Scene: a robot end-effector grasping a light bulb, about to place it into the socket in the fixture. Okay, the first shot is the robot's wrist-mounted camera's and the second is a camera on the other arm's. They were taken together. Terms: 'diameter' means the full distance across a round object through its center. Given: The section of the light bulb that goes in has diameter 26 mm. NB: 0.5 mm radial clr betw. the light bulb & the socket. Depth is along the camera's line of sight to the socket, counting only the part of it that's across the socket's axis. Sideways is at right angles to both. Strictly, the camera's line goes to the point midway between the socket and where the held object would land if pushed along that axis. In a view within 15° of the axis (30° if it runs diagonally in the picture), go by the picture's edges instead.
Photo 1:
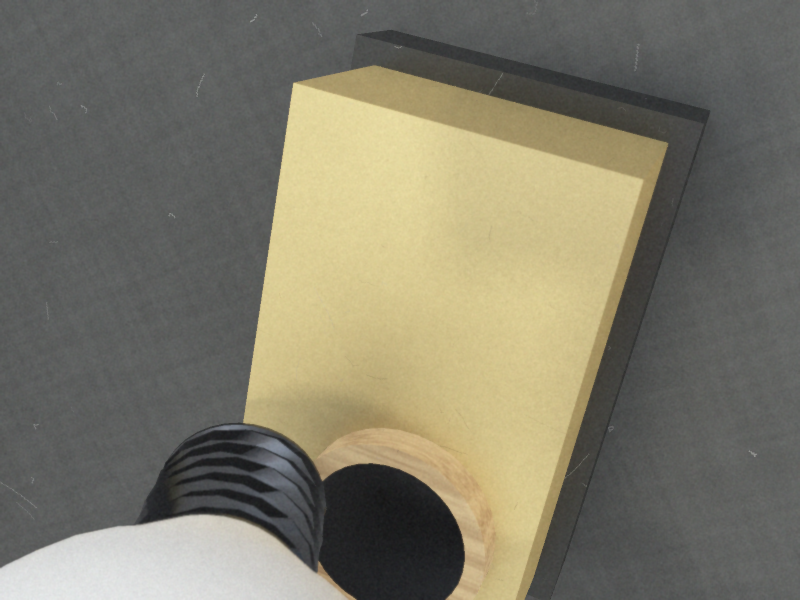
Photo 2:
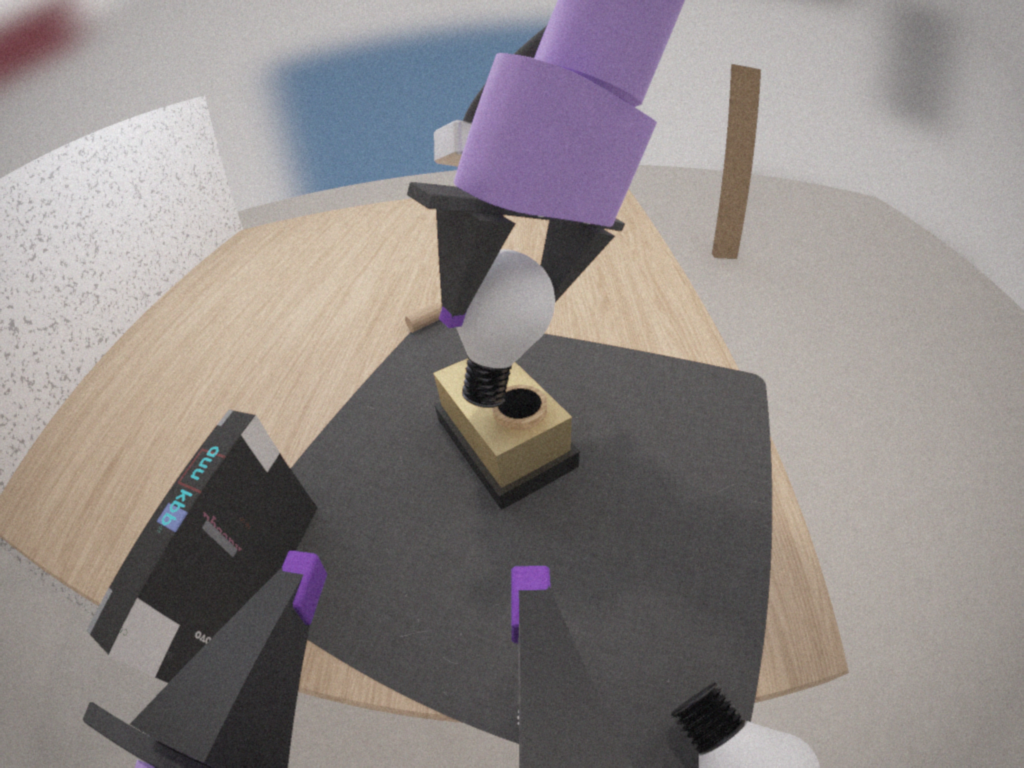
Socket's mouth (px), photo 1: (383, 540)
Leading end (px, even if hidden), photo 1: (242, 494)
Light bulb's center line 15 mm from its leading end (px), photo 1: (225, 552)
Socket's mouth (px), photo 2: (519, 403)
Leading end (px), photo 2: (482, 397)
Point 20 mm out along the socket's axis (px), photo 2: (517, 377)
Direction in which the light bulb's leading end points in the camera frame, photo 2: [-0.20, 0.87, 0.46]
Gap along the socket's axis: 11 mm
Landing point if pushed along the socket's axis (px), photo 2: (484, 410)
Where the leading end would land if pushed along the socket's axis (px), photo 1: (277, 461)

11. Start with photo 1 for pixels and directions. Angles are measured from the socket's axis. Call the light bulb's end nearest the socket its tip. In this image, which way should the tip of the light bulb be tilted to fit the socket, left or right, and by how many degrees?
Right, 17.2 degrees

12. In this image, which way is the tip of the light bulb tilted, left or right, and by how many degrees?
Left, 17.2 degrees
